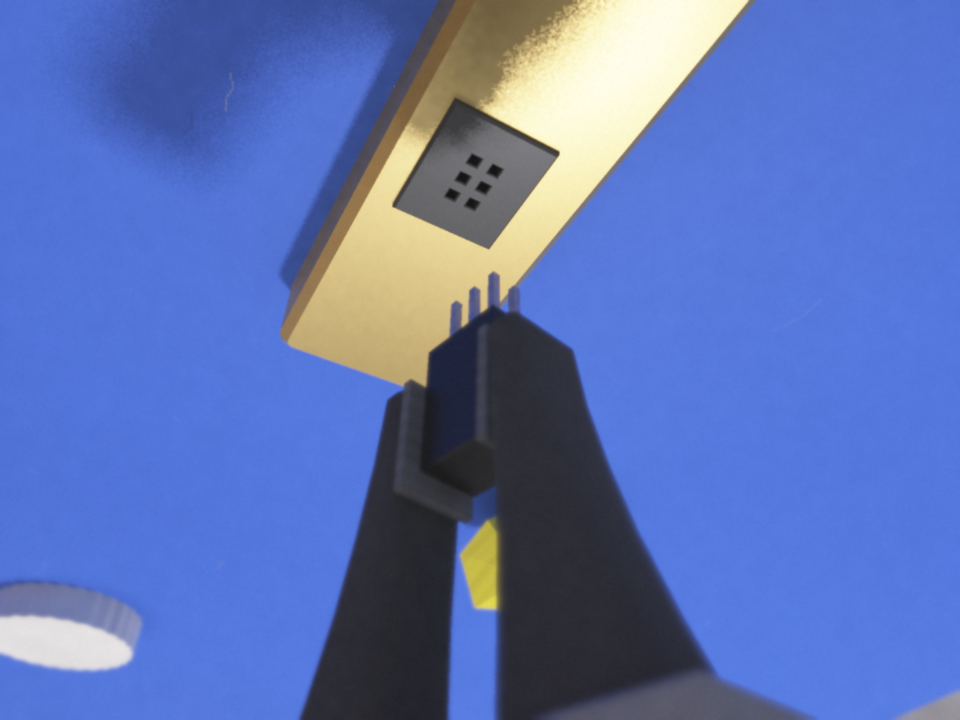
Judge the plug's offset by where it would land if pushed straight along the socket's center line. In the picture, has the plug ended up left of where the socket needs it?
No
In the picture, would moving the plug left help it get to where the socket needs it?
Yes
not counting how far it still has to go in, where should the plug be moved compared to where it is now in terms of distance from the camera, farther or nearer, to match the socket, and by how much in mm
farther, 1 mm
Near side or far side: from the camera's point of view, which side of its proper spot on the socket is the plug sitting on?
Near side
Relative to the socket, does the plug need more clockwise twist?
No.
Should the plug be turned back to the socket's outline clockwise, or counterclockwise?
counterclockwise
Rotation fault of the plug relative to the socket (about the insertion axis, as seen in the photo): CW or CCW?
CW
